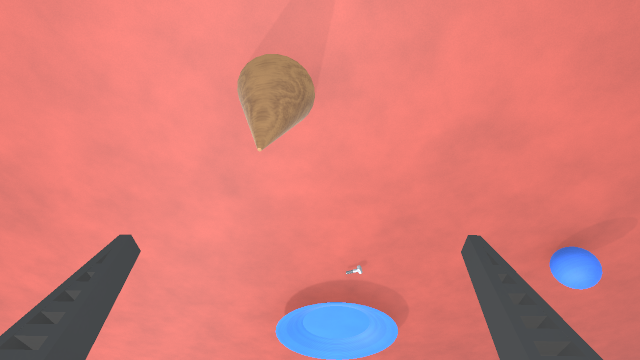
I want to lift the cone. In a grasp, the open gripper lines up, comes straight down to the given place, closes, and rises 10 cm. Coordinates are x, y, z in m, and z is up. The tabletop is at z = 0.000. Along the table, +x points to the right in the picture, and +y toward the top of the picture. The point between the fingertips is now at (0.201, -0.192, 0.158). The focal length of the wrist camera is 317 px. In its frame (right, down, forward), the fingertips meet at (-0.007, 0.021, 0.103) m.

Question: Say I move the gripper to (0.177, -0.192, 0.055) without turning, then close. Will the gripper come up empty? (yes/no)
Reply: yes

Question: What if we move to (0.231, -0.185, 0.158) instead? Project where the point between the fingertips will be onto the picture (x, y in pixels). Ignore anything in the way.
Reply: (394, 229)

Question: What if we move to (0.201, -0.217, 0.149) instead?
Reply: (302, 267)

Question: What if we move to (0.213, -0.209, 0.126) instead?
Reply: (333, 211)

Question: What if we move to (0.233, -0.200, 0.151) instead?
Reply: (389, 244)

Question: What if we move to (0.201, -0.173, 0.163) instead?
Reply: (293, 213)

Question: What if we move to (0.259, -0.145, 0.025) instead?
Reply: (417, 0)

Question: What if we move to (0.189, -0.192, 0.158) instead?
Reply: (262, 242)
